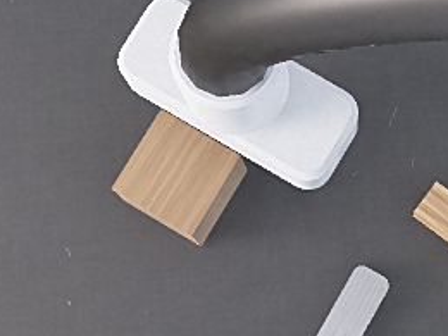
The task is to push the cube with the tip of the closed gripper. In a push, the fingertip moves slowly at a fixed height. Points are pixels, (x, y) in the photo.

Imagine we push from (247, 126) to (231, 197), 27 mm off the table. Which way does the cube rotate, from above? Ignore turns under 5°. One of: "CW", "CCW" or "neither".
CW
